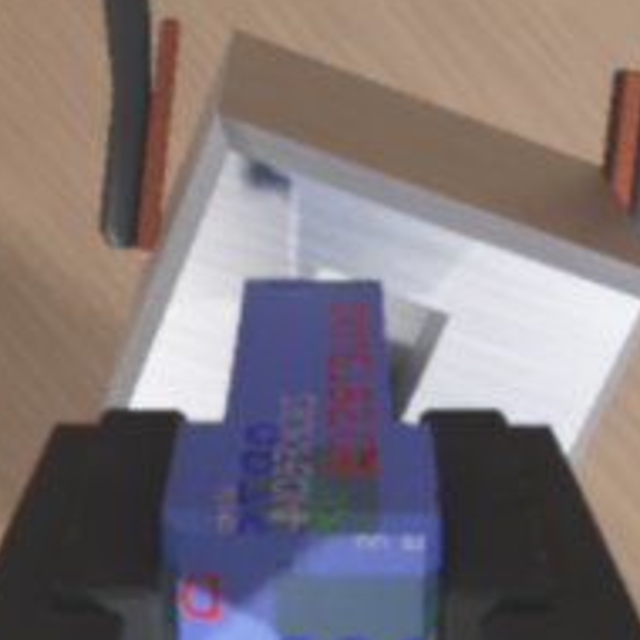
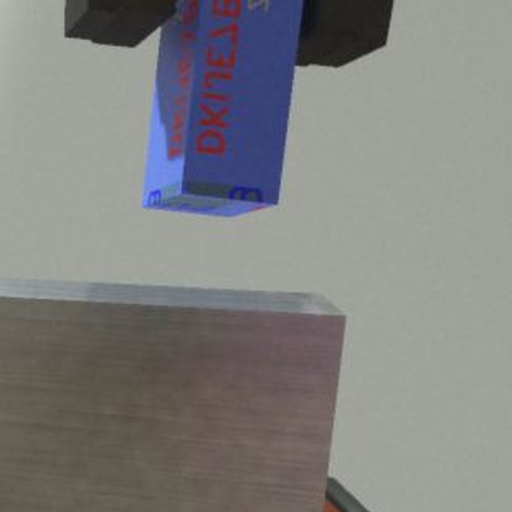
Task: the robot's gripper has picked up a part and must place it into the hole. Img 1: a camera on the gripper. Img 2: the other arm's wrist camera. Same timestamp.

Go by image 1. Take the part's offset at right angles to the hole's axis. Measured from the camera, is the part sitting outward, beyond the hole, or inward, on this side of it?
Inward
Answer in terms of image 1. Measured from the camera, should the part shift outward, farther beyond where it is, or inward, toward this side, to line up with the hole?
Outward
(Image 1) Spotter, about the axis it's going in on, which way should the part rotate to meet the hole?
Clockwise
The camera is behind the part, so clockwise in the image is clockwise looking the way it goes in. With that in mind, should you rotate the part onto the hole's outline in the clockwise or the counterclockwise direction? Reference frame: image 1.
Rotate it in the clockwise direction.
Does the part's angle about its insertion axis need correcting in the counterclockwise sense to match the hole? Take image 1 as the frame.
No.
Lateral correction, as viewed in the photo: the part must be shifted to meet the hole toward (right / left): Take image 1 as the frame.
Right
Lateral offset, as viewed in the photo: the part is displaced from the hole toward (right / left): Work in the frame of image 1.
Left
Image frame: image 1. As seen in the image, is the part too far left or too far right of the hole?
Too far left
